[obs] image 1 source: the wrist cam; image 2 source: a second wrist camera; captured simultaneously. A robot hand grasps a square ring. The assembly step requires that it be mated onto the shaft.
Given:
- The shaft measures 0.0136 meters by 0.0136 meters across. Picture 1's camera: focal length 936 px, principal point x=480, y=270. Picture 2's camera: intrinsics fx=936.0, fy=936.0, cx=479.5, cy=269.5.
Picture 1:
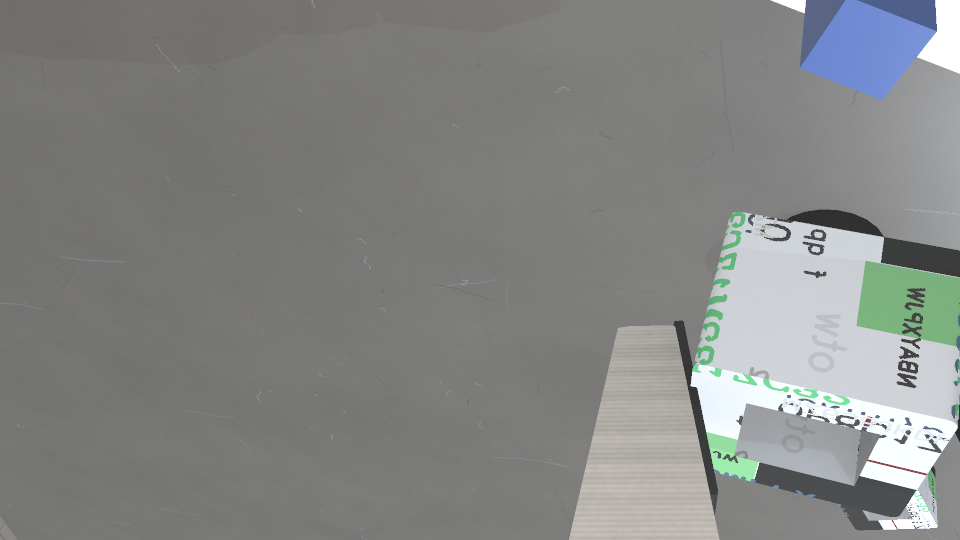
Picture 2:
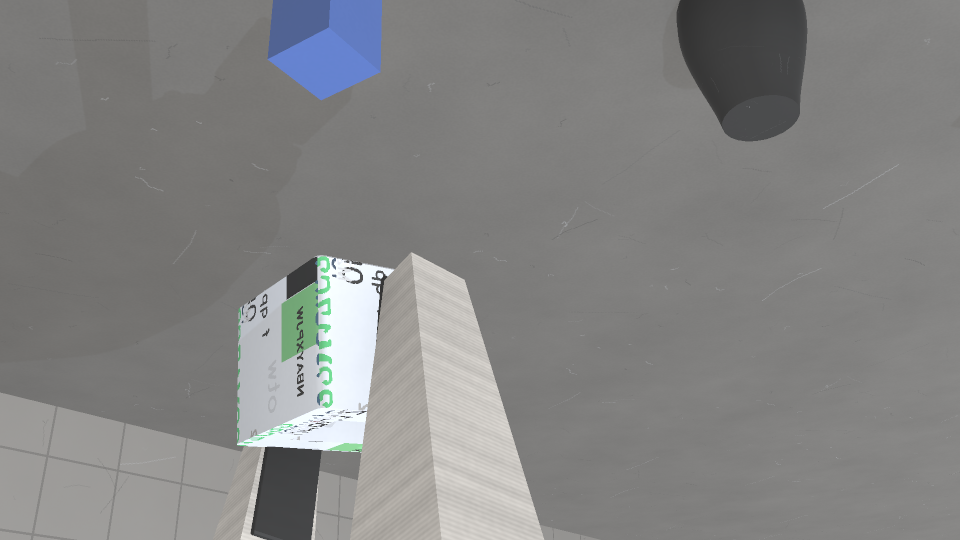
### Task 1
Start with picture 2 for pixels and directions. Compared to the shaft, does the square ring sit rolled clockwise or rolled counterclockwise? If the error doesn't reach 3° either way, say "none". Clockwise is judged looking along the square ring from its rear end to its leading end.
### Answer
counterclockwise
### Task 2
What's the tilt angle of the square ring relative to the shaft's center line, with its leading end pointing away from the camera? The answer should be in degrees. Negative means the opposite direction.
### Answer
-7
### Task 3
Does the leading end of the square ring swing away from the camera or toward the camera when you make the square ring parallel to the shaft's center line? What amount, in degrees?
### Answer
7° away
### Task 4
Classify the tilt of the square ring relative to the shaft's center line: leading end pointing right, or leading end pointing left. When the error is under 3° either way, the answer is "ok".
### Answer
left
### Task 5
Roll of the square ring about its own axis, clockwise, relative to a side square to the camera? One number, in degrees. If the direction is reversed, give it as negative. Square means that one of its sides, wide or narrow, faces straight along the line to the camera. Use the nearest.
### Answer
+31
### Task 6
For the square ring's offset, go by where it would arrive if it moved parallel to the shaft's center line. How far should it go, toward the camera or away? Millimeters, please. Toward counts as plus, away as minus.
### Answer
+6.1 mm
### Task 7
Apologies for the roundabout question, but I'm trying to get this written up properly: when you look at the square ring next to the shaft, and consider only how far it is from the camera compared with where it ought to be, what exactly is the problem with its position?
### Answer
It's too far from the camera
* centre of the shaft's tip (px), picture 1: x=865, y=50
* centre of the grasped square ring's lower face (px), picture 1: x=827, y=292
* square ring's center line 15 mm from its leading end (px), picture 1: x=810, y=394
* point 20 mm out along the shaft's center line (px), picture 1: x=863, y=139
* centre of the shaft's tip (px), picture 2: x=324, y=65
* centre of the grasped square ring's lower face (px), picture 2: x=350, y=295
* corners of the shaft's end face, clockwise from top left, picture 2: x=267, y=59, x=328, y=27, x=380, y=72, x=321, y=100
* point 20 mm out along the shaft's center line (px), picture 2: x=319, y=162
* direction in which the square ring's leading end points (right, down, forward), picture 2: [-0.08, -0.93, 0.35]
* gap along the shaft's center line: 40.8 mm
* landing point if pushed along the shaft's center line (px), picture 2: x=357, y=90
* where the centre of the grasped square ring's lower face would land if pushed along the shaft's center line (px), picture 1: x=837, y=93
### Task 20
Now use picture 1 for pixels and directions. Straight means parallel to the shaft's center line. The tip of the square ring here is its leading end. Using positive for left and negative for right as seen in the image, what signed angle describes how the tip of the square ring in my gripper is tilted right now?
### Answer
-5°
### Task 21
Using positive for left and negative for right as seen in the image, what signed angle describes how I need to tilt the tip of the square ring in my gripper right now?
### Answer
5°
